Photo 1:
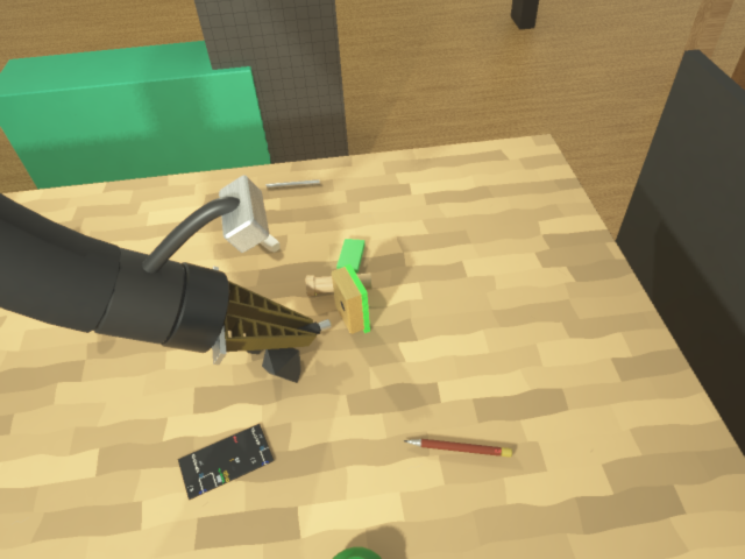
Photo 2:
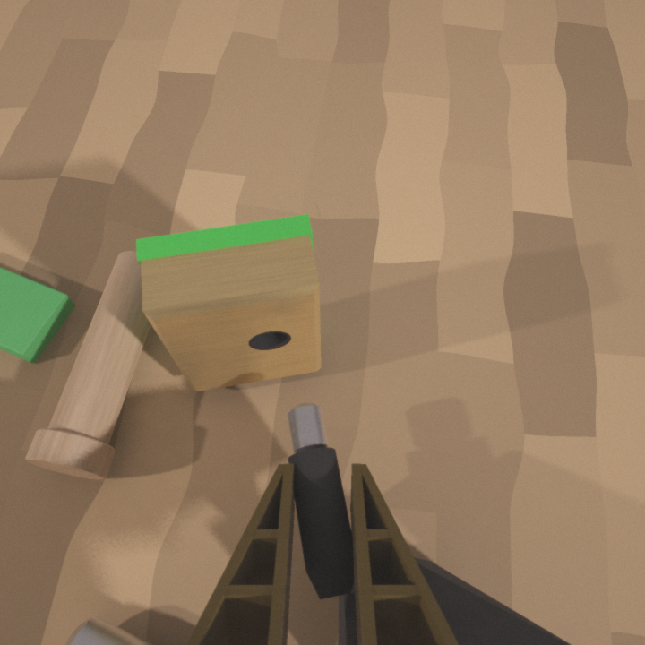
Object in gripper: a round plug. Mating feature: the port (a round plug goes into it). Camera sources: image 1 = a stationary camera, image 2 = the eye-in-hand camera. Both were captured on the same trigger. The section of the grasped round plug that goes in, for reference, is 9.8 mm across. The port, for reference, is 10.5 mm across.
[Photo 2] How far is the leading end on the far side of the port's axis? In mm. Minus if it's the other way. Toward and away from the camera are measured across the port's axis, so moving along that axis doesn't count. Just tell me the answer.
11.6

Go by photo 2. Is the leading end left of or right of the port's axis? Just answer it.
right

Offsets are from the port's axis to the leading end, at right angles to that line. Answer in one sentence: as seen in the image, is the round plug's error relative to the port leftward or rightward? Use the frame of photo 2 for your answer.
Its error is rightward.
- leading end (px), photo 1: [330, 322]
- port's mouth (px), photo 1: [342, 305]
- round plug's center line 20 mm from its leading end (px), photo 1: [312, 329]
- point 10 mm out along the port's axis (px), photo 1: [333, 309]
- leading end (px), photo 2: [303, 406]
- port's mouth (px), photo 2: [269, 340]
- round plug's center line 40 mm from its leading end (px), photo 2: [329, 554]
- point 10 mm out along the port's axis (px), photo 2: [274, 373]
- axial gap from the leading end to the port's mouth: 16.9 mm
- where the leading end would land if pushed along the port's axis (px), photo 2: [294, 353]
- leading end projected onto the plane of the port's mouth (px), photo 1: [345, 317]

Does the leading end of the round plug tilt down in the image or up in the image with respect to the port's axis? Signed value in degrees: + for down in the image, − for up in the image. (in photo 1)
-0.3
